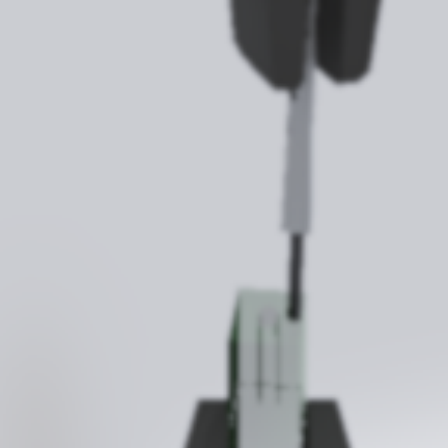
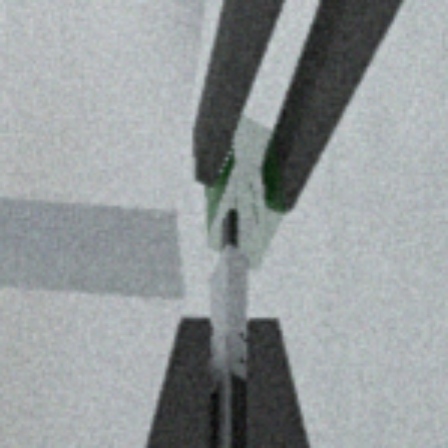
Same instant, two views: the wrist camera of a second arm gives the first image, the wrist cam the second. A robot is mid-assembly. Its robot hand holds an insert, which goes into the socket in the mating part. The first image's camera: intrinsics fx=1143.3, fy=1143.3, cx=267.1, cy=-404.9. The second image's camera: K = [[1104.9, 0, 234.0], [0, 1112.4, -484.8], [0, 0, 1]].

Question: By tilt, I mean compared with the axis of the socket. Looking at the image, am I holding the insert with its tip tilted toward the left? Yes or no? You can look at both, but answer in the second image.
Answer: No

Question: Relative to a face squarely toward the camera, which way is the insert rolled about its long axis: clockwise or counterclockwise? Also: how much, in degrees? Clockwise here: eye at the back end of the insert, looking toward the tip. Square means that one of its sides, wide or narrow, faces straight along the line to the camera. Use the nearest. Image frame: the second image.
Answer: Can't tell exactly from this view: probably between 41° clockwise and 9° clockwise. A closer look or another angle would help.

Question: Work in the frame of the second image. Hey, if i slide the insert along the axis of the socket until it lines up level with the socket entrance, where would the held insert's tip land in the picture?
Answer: x=229, y=216

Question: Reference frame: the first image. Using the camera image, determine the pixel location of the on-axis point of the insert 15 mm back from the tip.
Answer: x=298, y=198

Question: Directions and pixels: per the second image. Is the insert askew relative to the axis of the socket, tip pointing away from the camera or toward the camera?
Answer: toward

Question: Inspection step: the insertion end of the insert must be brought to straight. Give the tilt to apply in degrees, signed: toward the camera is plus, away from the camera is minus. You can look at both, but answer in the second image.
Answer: -2°

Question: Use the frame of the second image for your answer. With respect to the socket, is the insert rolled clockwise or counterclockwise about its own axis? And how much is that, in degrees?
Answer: Can't tell exactly from this view: somewhere between 7° clockwise and 23° counterclockwise. I'd look again from closer, or from another side.

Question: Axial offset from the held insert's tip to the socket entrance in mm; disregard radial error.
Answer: 0.7 mm

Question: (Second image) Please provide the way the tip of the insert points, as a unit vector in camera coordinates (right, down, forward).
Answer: [0.00, 0.01, 1.00]

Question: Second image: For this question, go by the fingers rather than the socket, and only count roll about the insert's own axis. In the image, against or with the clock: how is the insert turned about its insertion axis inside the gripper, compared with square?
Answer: with the clock

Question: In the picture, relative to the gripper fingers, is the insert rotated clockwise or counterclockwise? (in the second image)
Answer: It's rotated clockwise.

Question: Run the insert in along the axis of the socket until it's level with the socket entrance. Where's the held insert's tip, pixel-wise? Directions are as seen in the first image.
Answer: x=294, y=319

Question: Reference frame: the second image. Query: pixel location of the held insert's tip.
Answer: x=229, y=219

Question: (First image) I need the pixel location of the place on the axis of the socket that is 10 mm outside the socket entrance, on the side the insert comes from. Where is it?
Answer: x=268, y=240

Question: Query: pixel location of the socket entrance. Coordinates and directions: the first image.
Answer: x=268, y=315

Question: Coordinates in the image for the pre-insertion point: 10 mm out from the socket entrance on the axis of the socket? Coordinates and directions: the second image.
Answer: x=251, y=265

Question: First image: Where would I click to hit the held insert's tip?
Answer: x=294, y=314

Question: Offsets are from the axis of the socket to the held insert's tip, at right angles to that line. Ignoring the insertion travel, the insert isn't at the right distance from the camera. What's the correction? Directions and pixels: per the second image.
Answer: Move it farther from the camera.

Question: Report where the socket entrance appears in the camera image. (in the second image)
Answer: x=247, y=228

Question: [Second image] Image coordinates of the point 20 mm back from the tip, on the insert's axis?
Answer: x=228, y=302
